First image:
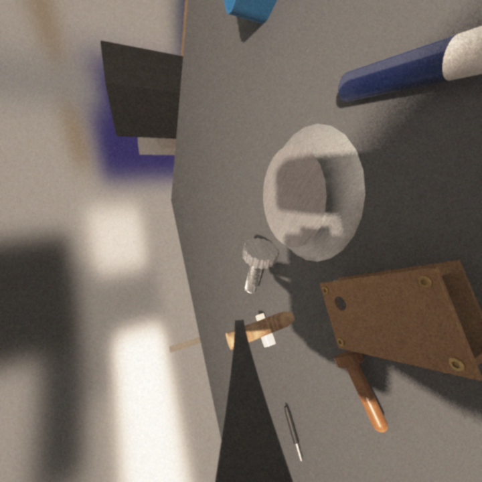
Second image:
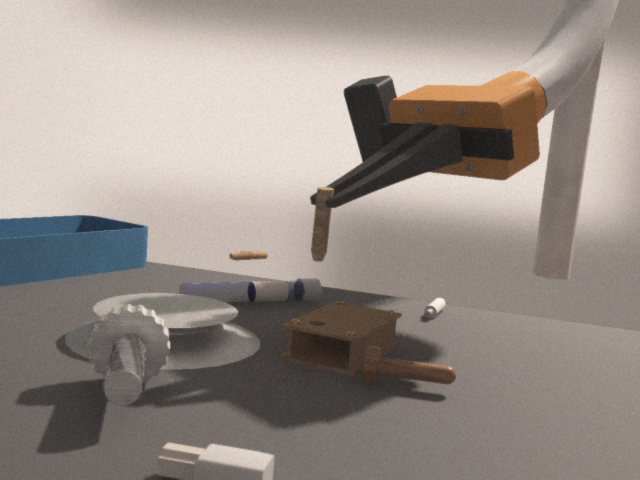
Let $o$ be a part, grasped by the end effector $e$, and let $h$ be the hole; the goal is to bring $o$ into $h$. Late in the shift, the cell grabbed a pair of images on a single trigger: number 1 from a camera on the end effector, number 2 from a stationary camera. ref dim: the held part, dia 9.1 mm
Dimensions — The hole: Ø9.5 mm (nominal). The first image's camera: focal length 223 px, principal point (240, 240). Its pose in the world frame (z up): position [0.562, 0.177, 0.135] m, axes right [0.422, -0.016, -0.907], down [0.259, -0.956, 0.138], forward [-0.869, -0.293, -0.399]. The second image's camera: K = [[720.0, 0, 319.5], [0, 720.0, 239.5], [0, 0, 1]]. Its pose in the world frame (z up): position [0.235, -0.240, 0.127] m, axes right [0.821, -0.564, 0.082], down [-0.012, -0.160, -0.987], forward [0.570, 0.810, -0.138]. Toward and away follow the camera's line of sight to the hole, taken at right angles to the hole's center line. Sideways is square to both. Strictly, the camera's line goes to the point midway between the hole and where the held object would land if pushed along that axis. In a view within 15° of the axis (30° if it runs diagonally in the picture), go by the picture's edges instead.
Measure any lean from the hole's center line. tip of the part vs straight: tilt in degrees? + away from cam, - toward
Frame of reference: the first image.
-6°
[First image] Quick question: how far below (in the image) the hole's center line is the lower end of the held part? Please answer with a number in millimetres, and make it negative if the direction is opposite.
-2
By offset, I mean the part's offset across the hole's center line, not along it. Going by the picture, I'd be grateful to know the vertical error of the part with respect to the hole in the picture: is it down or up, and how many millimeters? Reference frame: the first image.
Up, 2 mm
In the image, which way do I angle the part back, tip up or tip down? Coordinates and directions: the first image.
Tip down
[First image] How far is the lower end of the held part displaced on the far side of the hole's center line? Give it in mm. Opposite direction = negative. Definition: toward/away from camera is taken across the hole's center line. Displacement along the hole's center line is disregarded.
3
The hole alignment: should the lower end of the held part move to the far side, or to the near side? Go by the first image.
Near side
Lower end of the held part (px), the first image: (291, 316)
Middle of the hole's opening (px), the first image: (340, 303)
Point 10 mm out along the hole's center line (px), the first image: (329, 307)
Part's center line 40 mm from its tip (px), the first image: (231, 340)
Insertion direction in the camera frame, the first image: [0.91, -0.14, 0.40]
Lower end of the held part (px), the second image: (317, 260)
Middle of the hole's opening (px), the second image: (317, 323)
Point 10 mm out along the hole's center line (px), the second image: (318, 306)
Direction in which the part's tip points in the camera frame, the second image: [-0.10, 0.96, 0.24]
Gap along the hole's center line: 37 mm
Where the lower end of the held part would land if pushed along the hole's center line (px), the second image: (312, 323)
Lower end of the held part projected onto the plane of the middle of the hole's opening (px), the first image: (336, 301)
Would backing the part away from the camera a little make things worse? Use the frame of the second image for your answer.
No
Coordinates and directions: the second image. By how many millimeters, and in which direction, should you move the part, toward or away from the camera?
2 mm away from the camera
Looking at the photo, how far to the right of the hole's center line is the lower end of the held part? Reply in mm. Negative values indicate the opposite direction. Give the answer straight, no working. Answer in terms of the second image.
-3
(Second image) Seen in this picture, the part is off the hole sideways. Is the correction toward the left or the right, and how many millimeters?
Toward the right, 3 mm
